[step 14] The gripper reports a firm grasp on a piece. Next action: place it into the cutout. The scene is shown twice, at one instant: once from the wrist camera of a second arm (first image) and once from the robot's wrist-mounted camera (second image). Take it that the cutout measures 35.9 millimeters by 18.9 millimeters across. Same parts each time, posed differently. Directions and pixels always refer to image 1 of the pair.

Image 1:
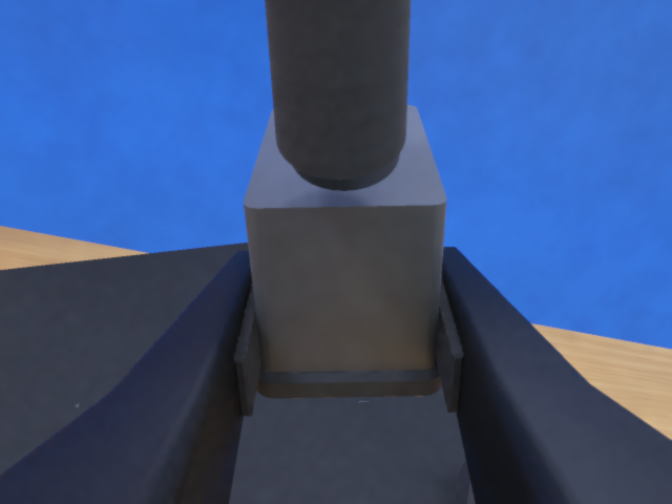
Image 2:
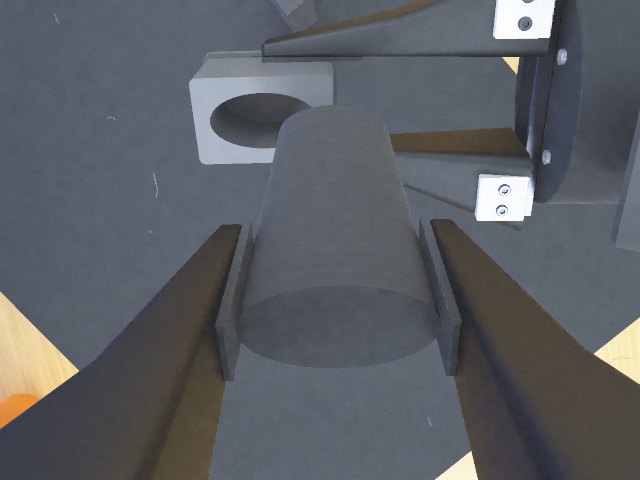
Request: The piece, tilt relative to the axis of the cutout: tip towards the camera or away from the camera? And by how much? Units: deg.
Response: 0°
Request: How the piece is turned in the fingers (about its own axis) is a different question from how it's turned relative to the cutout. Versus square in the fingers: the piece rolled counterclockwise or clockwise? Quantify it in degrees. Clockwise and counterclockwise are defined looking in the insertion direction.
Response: 0°
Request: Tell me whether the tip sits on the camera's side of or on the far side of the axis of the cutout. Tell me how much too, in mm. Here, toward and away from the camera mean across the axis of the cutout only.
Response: camera's side, 22.9 mm

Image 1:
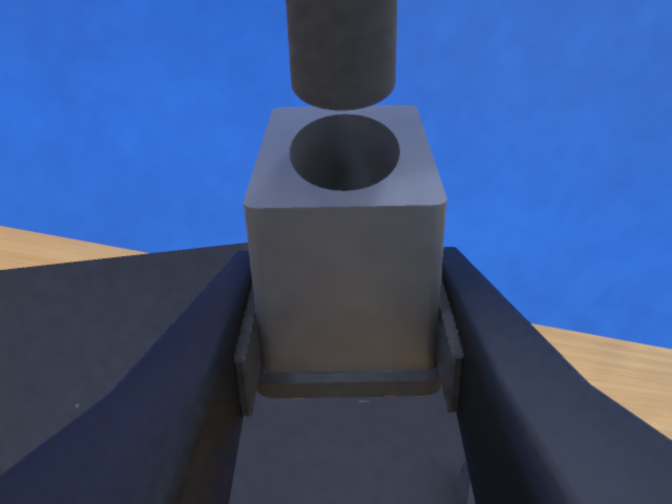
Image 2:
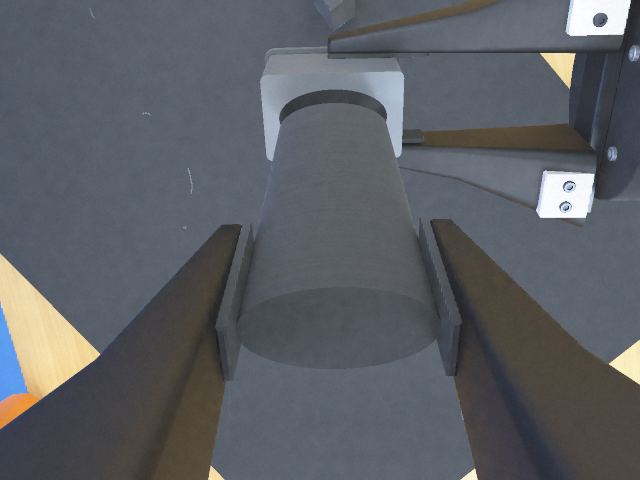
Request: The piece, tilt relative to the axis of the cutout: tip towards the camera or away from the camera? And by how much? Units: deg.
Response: 0°
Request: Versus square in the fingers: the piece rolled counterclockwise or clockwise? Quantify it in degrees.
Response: 0°
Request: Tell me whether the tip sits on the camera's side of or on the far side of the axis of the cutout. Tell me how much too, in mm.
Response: 0.0 mm

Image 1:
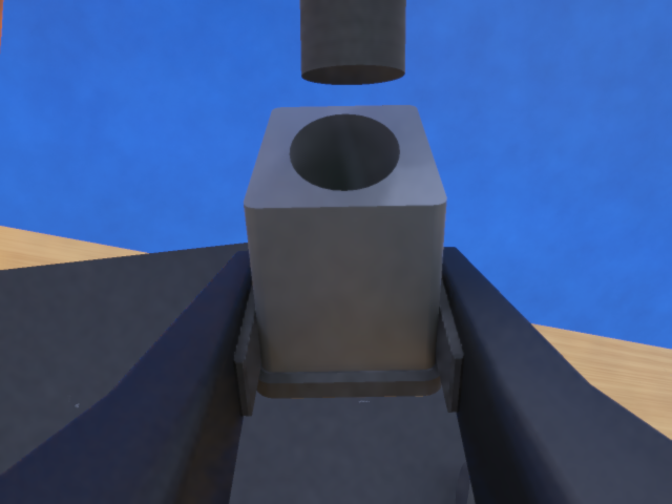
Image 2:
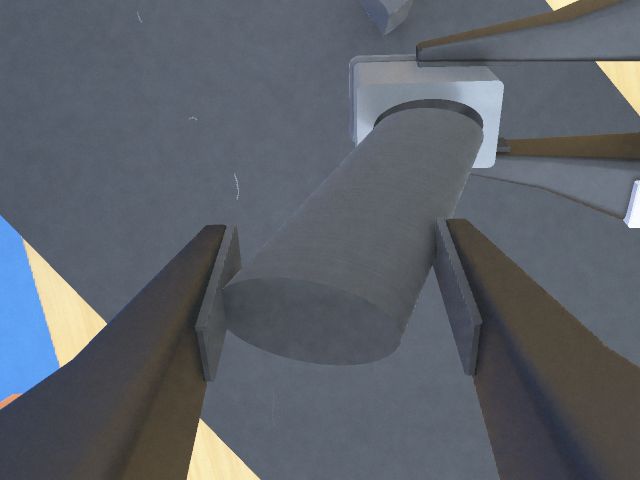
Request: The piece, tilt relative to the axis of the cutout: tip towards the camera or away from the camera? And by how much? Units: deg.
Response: towards, 20°
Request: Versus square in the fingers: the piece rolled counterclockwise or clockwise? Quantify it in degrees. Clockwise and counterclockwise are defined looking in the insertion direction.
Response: counterclockwise, 3°
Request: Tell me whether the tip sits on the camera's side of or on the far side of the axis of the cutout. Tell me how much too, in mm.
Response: far side, 2.0 mm
